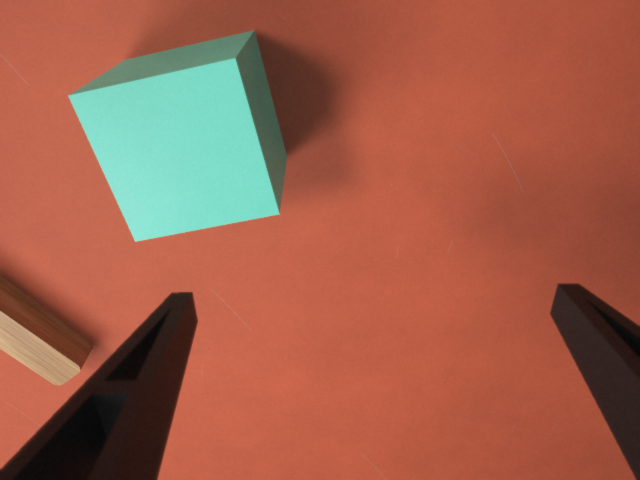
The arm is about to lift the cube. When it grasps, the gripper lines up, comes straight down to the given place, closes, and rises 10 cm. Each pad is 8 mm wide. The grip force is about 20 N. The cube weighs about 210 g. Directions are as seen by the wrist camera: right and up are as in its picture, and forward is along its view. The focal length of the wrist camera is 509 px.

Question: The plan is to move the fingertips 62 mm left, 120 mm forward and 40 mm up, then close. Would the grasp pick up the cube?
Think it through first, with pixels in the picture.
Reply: Open fingertips: [121, 181] and [287, 177]
Their height above the table: 36 mm
Way in: clear.
The fingers overlap it by 26 mm from their tips.
Width at the pads: 64 mm
Once gripped, the pads press on it about 5° from head-on.
Weight: about 210 g
Center of mass: [197, 132], 20 mm horizontally from the middle of where it's gripped
The pads can hold that.
Answer: Yes
